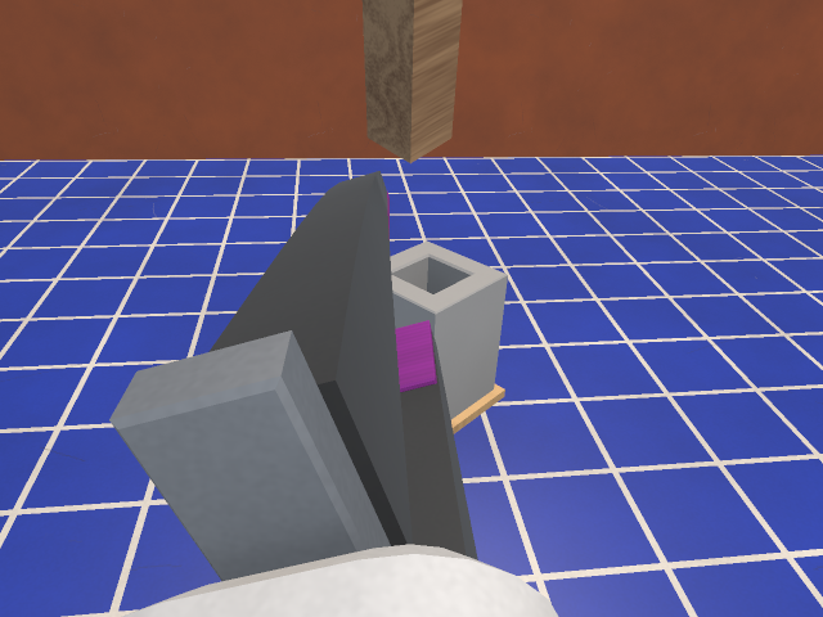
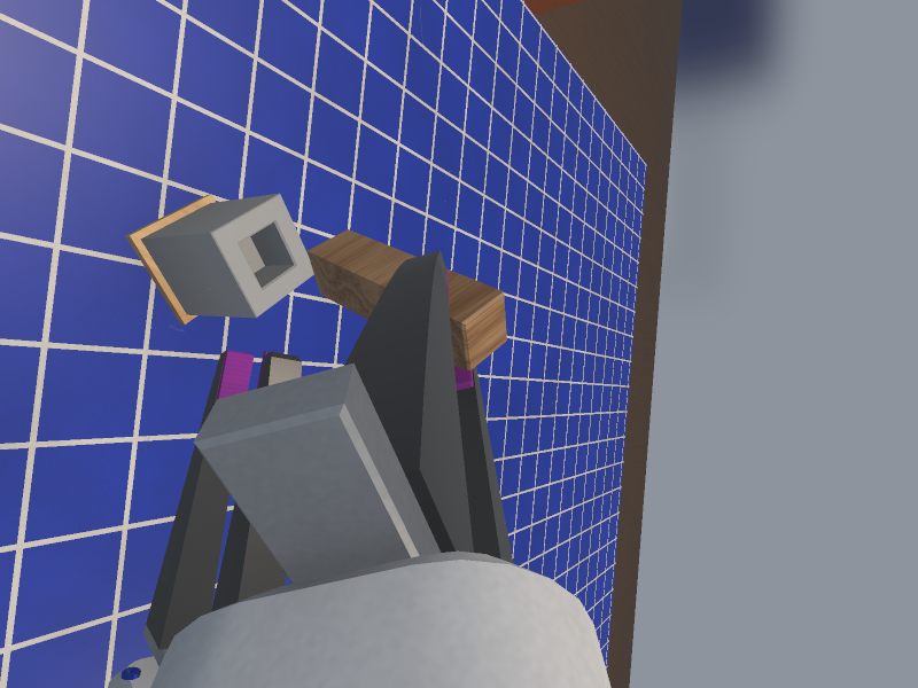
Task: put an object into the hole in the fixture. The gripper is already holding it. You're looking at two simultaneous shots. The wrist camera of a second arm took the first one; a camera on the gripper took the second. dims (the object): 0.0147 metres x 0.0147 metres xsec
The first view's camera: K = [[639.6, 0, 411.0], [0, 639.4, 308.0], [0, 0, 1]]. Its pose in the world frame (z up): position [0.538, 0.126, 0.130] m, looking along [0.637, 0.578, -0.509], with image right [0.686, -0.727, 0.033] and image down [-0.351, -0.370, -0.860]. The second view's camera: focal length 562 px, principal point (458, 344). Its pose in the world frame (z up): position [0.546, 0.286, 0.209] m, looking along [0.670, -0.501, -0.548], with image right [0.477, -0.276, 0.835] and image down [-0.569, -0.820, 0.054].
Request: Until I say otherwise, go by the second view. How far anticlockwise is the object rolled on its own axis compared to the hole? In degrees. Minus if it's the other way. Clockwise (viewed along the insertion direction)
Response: 0
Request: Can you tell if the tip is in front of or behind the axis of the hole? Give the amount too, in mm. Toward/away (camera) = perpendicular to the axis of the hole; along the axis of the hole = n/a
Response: in front, 9.1 mm
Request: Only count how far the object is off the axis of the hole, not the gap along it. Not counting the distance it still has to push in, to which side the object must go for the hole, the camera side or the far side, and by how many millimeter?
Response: To the far side, 9.1 mm.
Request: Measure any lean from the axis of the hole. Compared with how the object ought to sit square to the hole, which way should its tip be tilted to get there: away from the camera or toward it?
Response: Toward it
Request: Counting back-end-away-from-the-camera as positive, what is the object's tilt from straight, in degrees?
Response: -8 degrees
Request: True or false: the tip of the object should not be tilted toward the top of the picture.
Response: True
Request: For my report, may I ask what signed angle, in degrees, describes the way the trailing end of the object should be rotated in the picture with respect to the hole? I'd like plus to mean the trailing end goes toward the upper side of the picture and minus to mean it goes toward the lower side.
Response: +17°
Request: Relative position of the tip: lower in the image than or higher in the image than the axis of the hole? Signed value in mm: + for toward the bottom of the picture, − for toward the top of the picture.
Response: +3.0
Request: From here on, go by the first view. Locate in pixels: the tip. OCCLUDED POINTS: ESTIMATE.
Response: (409, 139)
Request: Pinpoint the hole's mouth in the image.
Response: (430, 272)
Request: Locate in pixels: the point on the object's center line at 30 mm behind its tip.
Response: (412, 20)
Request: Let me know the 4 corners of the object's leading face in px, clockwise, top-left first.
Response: (371, 139), (408, 118), (447, 140), (410, 163)
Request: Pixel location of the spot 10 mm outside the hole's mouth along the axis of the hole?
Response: (432, 241)
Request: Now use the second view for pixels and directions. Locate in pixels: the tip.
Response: (332, 261)
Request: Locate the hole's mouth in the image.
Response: (269, 254)
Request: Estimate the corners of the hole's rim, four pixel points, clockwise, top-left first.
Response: (239, 243), (275, 222), (295, 264), (262, 288)
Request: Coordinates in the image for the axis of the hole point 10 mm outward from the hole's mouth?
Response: (288, 253)
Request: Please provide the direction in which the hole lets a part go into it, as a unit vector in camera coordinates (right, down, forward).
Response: [-0.83, -0.05, 0.55]
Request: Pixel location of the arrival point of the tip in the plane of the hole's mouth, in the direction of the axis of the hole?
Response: (247, 264)
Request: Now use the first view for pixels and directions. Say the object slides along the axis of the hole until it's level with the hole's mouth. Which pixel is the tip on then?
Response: (405, 282)
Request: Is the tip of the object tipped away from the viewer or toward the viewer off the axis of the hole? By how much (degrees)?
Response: away, 19°
